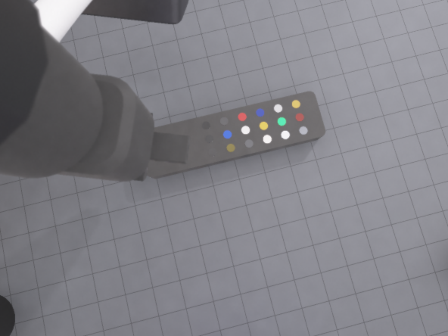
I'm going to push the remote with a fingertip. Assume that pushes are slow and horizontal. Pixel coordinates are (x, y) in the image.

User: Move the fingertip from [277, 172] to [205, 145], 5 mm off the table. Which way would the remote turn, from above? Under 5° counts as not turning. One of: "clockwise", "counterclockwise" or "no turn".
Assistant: clockwise
